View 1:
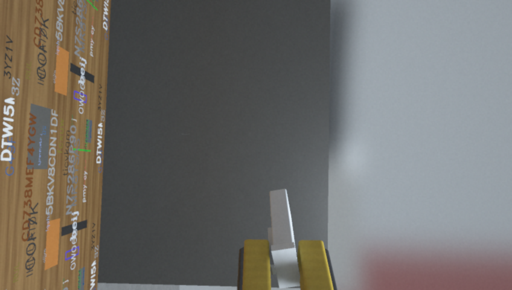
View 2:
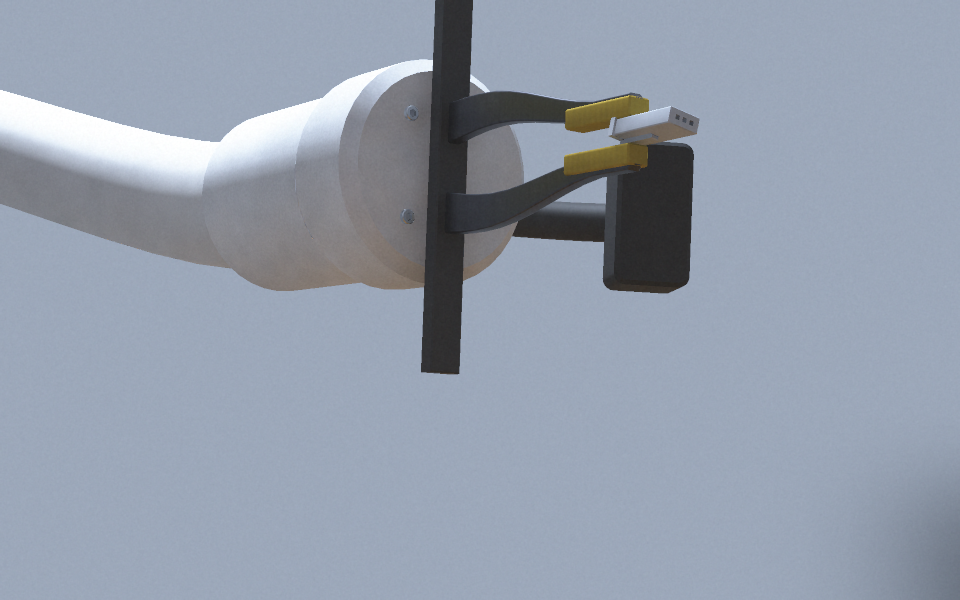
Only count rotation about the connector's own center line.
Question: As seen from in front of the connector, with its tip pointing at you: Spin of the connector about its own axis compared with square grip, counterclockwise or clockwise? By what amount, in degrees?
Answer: Clockwise, 12°
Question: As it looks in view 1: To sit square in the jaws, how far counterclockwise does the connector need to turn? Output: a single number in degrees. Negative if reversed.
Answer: -12
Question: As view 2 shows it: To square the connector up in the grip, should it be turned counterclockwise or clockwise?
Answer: Counterclockwise
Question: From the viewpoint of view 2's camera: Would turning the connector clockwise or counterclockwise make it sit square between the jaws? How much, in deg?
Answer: Counterclockwise, 12°
